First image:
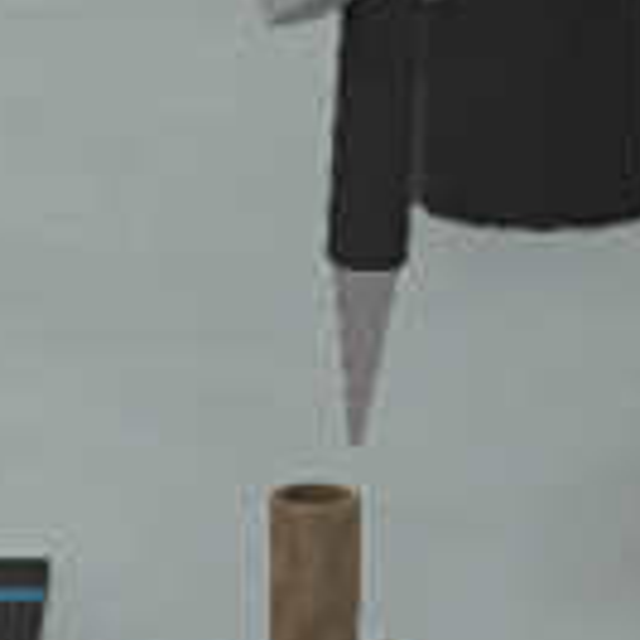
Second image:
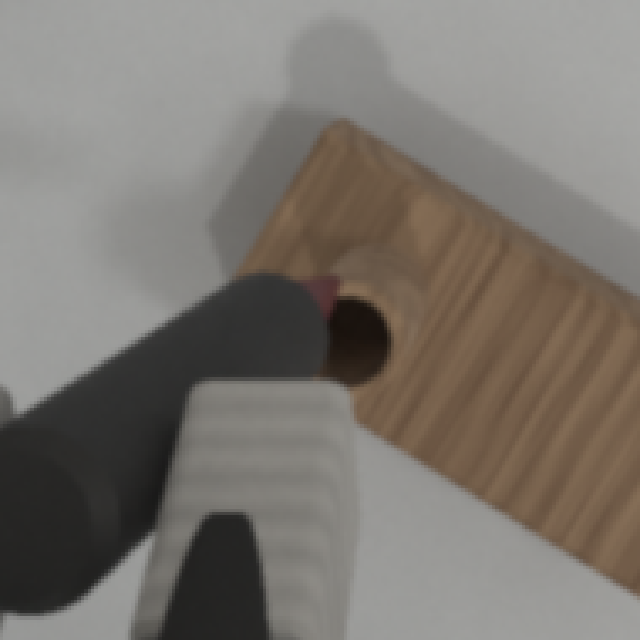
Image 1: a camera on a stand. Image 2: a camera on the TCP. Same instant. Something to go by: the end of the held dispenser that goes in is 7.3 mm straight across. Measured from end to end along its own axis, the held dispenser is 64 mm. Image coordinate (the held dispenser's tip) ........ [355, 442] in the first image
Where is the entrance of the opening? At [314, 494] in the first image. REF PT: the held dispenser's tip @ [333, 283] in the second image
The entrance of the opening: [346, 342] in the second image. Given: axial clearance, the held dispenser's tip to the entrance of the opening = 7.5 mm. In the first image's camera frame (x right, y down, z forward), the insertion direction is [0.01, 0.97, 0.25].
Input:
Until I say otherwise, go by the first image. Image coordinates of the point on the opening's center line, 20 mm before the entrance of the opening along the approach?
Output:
[315, 323]
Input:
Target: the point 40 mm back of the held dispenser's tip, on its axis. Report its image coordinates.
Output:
[377, 86]
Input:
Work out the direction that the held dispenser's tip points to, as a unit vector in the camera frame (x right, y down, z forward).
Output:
[-0.05, 0.98, 0.17]
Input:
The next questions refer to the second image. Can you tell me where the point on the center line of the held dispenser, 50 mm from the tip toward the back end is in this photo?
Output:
[123, 446]
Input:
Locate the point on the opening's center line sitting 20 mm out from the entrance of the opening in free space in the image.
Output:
[309, 395]
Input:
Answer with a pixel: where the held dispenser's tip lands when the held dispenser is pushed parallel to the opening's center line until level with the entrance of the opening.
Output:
[345, 268]
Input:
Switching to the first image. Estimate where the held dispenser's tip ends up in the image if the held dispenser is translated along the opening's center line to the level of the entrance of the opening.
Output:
[354, 506]
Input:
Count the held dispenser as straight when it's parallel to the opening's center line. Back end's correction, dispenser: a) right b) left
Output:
b
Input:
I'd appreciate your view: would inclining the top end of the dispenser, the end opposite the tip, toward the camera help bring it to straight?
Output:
Yes
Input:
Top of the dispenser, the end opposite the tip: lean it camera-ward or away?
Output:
Camera-ward
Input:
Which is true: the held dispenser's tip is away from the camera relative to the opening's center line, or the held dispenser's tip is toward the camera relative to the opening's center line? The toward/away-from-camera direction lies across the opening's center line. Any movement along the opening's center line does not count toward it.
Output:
Toward
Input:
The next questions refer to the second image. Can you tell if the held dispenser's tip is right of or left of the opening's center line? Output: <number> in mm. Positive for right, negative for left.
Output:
-0.1
